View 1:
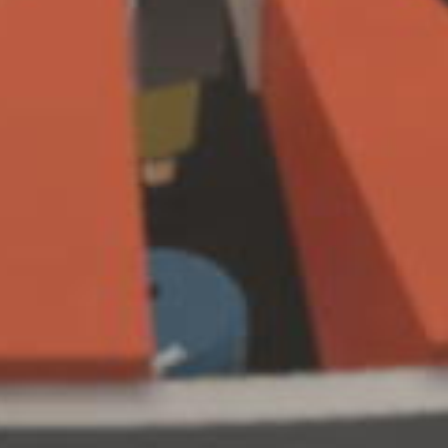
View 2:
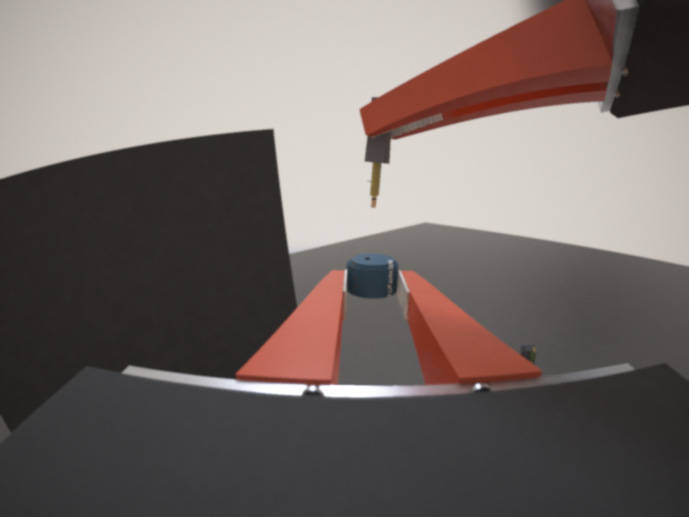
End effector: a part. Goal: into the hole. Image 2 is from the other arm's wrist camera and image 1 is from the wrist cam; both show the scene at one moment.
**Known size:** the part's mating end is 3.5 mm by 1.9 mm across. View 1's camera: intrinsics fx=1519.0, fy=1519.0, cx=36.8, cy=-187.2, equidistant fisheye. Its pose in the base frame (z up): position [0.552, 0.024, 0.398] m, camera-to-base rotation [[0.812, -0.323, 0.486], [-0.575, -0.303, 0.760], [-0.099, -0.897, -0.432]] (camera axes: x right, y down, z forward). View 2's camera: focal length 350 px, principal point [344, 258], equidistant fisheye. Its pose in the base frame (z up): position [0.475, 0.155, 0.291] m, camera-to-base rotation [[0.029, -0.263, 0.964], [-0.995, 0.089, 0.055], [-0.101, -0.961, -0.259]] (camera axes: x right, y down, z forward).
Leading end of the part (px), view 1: [157, 176]
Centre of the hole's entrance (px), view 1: [147, 293]
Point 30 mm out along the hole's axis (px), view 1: [149, 142]
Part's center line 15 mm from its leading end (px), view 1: [164, 95]
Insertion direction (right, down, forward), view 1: [0.04, 0.86, 0.51]
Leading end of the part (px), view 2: [373, 207]
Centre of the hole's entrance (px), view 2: [367, 258]
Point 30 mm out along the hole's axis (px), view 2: [368, 198]
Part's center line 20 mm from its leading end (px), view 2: [376, 166]
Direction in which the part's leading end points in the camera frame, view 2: [-0.08, 0.96, 0.27]
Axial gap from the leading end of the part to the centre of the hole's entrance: 25.6 mm
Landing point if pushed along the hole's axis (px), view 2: [372, 258]
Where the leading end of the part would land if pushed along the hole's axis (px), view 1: [155, 304]
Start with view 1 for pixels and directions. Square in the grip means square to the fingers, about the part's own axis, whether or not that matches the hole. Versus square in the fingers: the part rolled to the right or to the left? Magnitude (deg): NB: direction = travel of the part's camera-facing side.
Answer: Hard to tell from this view: probably between 17° left and 24° right. I'd look again from closer, or from another side.
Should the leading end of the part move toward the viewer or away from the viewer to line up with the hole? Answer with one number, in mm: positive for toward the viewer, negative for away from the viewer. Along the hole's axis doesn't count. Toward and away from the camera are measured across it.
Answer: -2.0
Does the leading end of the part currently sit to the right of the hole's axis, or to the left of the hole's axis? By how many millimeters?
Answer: Right, 1.2 mm
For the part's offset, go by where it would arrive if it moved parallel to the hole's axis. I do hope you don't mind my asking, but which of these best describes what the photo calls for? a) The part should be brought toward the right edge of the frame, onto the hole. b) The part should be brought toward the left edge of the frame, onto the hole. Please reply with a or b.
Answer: b
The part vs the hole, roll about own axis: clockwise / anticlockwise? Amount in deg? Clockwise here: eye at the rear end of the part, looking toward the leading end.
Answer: Hard to tell from this view: somewhere between 38° clockwise and 3° anticlockwise. A closer look or another angle would help.
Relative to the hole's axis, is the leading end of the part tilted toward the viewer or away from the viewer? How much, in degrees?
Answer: Away, 3°
